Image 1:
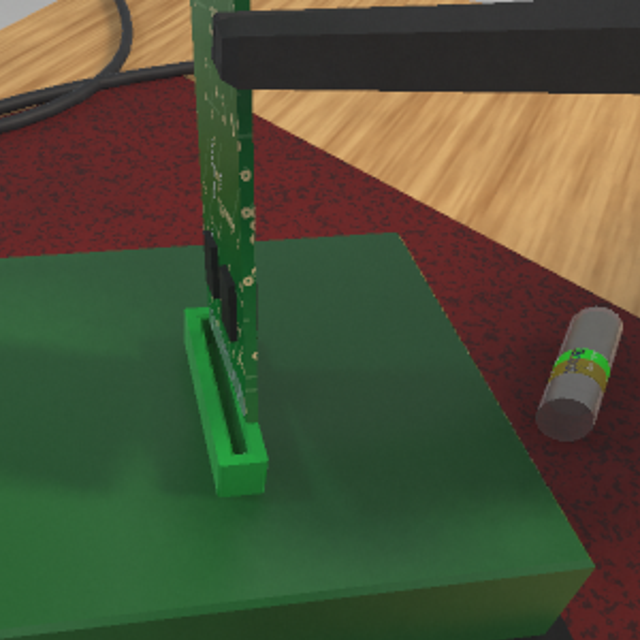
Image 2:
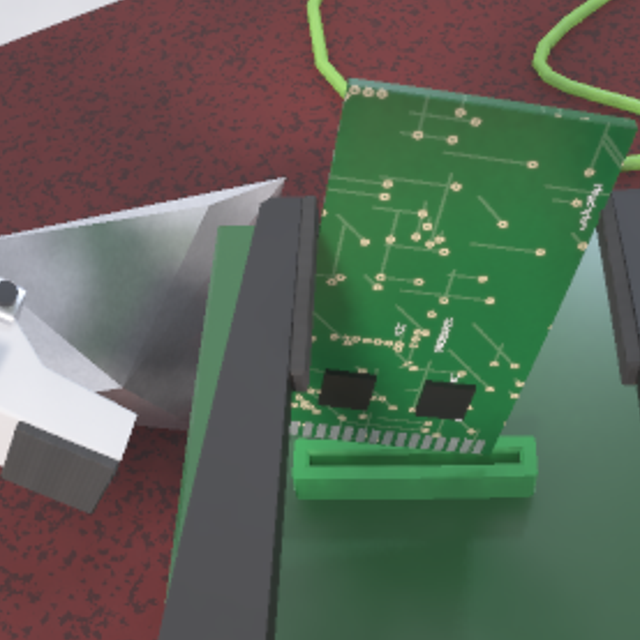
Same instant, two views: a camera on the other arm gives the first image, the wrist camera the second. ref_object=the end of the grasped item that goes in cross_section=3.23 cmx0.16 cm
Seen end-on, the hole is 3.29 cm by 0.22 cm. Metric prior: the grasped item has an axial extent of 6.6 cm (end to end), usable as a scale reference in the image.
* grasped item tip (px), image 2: (385, 441)
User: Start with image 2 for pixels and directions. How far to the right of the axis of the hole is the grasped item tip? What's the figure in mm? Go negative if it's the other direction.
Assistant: -4.4
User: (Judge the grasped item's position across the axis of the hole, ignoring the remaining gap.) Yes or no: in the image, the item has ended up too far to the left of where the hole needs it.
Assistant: Yes
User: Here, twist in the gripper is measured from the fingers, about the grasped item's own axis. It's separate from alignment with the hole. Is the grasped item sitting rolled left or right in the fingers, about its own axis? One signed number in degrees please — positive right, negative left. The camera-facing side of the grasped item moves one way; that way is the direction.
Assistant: 0
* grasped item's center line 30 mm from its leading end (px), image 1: (221, 151)
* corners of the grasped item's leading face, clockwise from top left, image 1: (209, 322), (218, 321), (258, 423), (246, 424)
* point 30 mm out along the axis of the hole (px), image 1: (232, 197)
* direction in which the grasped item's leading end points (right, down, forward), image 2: [-0.12, 0.72, 0.68]
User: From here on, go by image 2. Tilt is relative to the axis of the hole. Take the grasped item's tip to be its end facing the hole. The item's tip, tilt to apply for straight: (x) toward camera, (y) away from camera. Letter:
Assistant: y
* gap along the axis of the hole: 5.7 mm
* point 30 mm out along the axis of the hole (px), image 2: (414, 346)
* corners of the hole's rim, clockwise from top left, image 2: (309, 452), (520, 449), (520, 461), (309, 464)
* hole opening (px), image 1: (222, 377)
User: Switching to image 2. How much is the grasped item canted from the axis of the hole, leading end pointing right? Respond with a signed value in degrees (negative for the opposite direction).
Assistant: -12
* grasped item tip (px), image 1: (231, 367)
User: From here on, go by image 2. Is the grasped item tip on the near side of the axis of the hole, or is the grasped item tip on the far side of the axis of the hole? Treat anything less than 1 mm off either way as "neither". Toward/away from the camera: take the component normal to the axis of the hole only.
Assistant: neither
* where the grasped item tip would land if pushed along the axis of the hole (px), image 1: (229, 395)
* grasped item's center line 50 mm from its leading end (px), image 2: (464, 206)
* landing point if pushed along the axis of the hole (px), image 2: (386, 460)
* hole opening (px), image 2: (415, 458)
